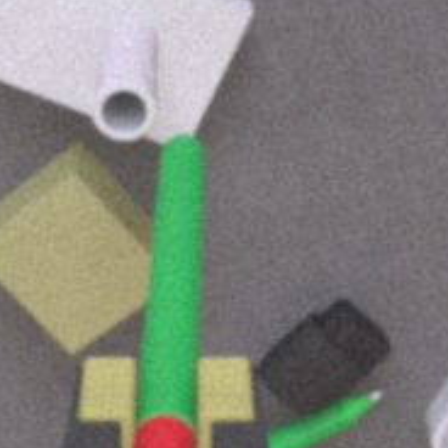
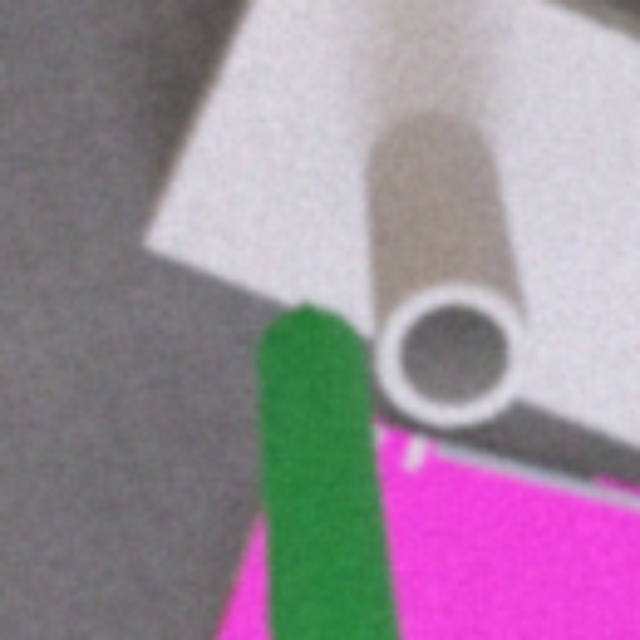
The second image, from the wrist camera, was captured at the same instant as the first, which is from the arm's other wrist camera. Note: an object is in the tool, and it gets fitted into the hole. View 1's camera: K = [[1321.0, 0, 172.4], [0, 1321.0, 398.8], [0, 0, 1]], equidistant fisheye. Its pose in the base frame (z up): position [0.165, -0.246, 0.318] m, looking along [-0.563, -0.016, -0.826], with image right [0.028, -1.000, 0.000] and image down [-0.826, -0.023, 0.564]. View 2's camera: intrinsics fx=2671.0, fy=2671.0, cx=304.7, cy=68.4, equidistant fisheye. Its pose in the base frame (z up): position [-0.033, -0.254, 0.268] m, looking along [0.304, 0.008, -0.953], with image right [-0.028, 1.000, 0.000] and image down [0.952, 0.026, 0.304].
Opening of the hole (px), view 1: (124, 111)
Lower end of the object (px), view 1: (184, 133)
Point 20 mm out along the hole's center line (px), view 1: (120, 148)
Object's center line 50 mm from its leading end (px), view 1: (177, 240)
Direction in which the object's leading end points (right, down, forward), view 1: [0.03, -0.56, 0.83]
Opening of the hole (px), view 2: (454, 355)
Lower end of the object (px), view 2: (306, 303)
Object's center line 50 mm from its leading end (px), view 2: (330, 584)
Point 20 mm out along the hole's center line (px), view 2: (467, 456)
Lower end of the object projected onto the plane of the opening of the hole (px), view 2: (306, 302)
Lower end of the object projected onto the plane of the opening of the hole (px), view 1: (184, 133)

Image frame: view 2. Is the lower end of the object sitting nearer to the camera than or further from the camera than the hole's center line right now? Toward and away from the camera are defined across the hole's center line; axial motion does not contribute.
Nearer

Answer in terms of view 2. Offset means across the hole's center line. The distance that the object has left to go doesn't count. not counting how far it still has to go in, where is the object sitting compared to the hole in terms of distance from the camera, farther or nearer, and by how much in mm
nearer, 5.9 mm

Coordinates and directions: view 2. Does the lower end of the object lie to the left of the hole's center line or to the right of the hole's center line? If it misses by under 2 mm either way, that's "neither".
Left

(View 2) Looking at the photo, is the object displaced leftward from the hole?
Yes

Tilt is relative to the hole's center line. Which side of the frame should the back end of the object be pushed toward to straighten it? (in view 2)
Left

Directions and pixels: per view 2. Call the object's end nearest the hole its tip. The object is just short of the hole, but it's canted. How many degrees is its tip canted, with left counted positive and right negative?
+2°

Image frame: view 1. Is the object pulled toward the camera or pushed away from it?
pushed

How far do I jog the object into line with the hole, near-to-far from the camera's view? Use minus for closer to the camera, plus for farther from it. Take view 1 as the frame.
-4.5 mm
